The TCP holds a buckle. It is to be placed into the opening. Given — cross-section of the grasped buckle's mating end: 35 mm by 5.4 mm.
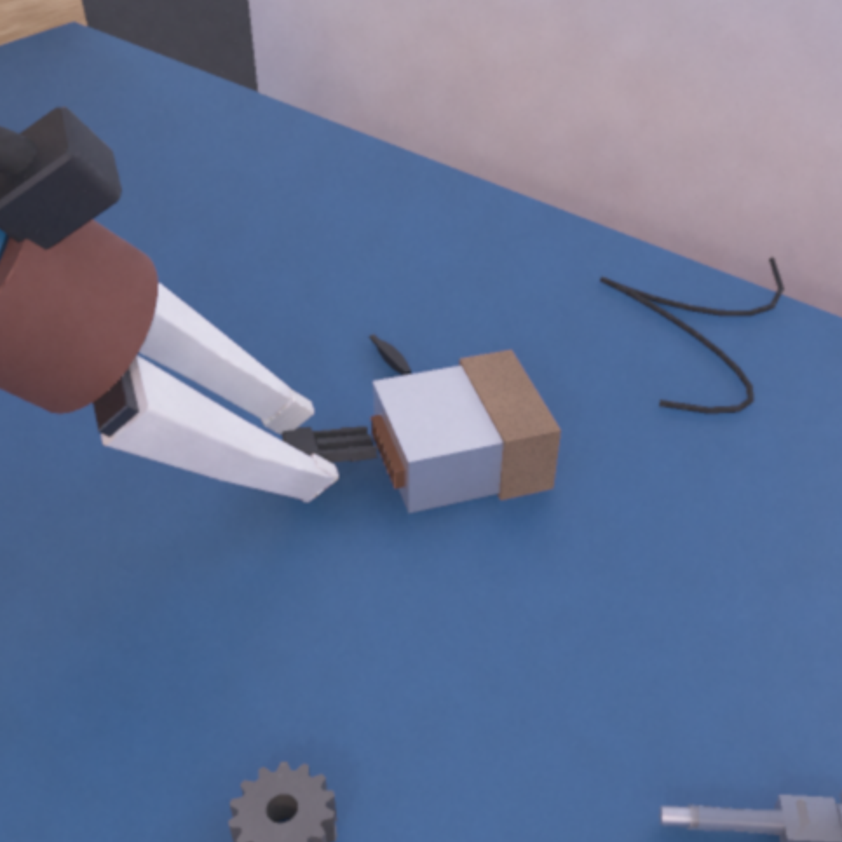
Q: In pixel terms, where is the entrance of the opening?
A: [382, 452]
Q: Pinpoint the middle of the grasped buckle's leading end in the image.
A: [371, 441]
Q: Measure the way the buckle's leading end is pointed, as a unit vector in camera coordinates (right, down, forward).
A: [0.96, -0.10, 0.26]
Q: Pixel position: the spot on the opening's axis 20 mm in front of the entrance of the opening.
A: [340, 460]
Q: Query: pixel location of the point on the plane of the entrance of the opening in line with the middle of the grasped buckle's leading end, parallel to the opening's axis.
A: [375, 441]
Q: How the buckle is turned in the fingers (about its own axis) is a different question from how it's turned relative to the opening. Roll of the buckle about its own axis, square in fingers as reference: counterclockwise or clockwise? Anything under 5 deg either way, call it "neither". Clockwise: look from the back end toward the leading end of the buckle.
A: counterclockwise
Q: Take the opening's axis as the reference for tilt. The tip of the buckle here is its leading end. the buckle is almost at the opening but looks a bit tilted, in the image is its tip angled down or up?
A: its tip is angled down.
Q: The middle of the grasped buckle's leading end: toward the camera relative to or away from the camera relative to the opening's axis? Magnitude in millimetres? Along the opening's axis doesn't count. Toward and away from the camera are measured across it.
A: Can't tell exactly from this view: somewhere between 3.0 mm toward and 16.0 mm away. I'd look again from closer, or from another side.
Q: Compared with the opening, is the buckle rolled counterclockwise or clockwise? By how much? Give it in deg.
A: 21 deg counterclockwise
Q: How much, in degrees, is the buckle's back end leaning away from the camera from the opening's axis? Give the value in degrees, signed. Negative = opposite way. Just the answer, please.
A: 3
